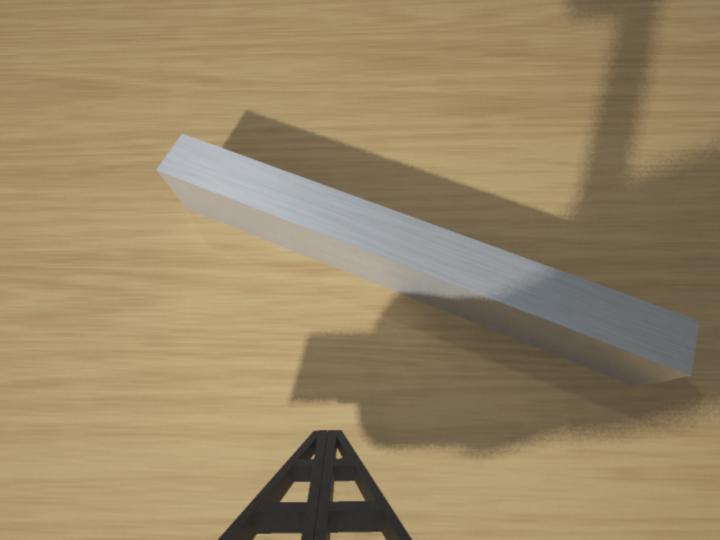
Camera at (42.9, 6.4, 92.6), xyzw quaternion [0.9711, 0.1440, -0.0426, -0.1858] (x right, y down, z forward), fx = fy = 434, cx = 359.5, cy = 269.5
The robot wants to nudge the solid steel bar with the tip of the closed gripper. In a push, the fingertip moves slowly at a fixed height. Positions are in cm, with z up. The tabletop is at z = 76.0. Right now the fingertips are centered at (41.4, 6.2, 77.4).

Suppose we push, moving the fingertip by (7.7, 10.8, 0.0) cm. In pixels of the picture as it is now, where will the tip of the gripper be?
(602, 215)

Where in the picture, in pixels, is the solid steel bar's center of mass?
(400, 255)

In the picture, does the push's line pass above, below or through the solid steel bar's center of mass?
Below it

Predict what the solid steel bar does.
It slides, and turns counterclockwise by about 25° (seen from above).
